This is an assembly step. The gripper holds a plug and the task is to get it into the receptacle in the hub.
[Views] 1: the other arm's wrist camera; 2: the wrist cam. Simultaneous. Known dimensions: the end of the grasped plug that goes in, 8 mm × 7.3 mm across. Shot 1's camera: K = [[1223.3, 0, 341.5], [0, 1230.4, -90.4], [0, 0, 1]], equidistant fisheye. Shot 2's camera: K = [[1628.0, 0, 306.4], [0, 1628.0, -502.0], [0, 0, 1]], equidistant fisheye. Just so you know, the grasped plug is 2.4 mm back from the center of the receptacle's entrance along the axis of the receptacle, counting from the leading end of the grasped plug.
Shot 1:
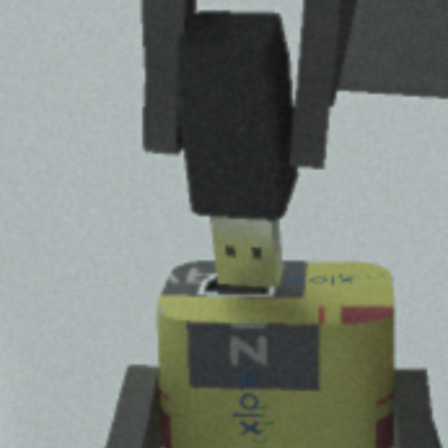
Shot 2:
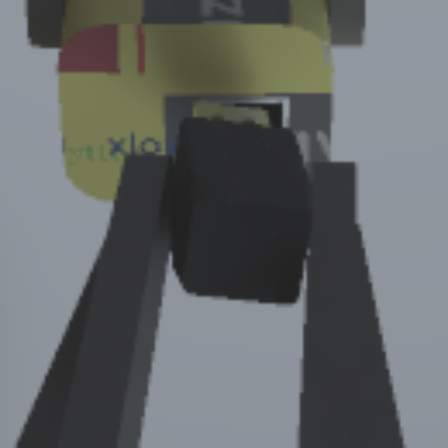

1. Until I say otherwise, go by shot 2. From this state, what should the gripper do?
Swing the plug's rear end 3° left and 18° away from the camera, pivoting on its tip. Twist it 9° counterclockwise, as seen from its rear end. Move the plug 2.1 mm right and 1.2 mm away from the camera. Then push it straight in.
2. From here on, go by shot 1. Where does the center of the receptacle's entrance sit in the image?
[238, 284]
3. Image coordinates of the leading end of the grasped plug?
[253, 270]
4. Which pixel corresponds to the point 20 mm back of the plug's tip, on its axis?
[240, 143]
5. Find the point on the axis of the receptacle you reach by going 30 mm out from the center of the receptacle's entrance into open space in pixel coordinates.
[235, 65]
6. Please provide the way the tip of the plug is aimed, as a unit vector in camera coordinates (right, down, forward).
[0.04, 0.94, 0.34]
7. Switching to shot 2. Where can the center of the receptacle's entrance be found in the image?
[244, 130]
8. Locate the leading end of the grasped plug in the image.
[225, 135]
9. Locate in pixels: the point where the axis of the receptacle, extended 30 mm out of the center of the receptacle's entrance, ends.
[251, 304]
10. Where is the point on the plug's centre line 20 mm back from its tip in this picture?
[236, 194]
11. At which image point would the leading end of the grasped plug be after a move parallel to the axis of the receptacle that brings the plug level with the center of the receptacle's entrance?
[225, 122]
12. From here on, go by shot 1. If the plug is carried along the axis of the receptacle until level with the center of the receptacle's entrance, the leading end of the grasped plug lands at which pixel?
[253, 287]
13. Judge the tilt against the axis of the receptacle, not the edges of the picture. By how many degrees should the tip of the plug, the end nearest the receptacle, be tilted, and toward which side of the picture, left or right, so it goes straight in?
4° to the left
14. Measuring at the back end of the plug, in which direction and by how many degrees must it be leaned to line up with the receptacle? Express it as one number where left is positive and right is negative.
-4°
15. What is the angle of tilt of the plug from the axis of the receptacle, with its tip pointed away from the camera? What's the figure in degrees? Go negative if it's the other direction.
+18
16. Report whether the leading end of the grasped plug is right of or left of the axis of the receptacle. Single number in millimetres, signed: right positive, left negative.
+2.1
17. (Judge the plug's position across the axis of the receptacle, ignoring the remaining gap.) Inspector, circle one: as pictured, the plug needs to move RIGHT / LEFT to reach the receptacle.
Left
